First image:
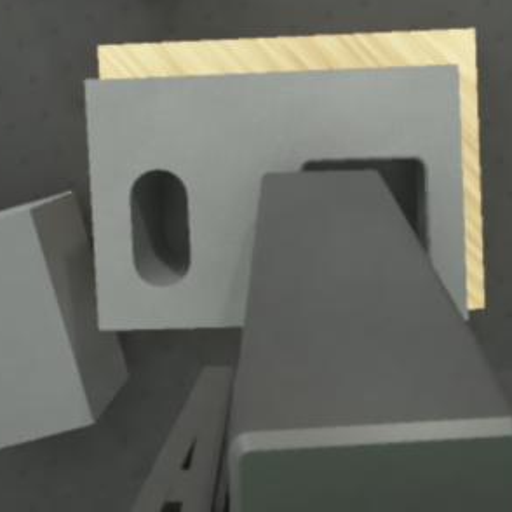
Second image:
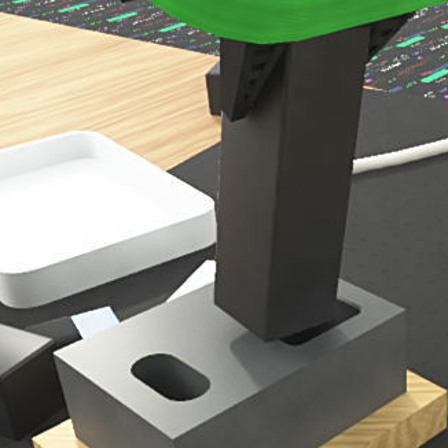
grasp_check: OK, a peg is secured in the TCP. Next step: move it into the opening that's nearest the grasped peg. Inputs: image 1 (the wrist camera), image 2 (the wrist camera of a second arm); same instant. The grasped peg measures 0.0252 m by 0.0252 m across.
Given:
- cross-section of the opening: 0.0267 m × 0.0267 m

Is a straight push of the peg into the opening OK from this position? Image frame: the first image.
No. Tilt the peg's tail end 7 degrees left and 6 degrees up in the image, pivoting on its leading end. Roll it 2 degrees counterclockwise, as seen from its tail end. Move the peg 9 mm right. Then slide it straight in.
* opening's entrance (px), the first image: [365, 221]
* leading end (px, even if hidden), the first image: [321, 227]
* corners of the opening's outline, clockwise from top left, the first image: [301, 162], [424, 158], [429, 280], [306, 284]
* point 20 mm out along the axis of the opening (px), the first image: [365, 247]
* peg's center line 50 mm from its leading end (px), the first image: [344, 356]
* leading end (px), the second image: [273, 312]
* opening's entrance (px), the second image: [299, 311]
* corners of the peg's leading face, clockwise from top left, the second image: [215, 305], [280, 285], [331, 320], [266, 343]
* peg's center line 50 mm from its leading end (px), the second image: [288, 144]
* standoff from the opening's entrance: 4 mm
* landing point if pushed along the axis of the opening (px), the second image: [274, 323]
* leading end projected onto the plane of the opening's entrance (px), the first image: [322, 223]
